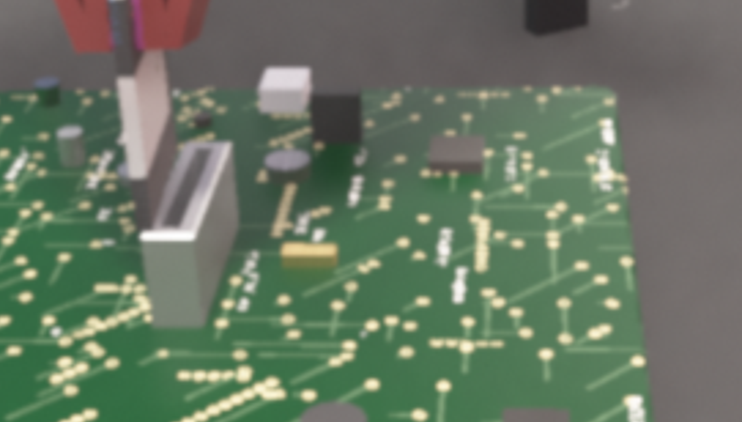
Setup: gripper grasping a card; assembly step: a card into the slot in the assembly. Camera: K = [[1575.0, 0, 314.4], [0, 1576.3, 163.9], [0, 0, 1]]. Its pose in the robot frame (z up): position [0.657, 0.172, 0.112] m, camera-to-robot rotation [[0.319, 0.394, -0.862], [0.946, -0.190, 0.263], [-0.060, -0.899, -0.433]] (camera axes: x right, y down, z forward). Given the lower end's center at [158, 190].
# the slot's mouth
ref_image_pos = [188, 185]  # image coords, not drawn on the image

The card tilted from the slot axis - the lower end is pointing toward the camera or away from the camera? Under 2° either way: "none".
none

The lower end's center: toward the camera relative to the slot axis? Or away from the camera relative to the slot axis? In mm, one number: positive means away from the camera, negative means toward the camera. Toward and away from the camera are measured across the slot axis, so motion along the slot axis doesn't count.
-1

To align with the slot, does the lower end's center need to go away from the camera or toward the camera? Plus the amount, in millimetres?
1 mm away

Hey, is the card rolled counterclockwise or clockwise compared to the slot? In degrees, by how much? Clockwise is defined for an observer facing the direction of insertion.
3.7° counterclockwise

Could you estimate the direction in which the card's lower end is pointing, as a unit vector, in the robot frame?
[0.00, 0.00, -1.00]

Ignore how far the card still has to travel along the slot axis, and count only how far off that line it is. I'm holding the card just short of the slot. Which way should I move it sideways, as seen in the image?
Right.

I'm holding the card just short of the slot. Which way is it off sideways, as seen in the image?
Left.

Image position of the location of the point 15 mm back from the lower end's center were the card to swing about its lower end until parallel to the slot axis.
[146, 88]

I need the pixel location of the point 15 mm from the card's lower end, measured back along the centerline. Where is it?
[146, 88]

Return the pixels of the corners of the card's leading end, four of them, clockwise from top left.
[163, 152], [177, 152], [152, 231], [136, 232]

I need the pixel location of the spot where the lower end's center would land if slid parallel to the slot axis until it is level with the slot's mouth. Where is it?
[158, 191]

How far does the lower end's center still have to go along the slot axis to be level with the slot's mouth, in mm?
0 mm

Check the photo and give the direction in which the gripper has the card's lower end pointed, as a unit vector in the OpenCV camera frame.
[0.06, 0.90, 0.43]

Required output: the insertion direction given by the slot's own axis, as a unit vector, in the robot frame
[0.00, 0.00, -1.00]

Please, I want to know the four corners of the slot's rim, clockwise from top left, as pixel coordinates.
[196, 147], [213, 147], [180, 228], [160, 228]
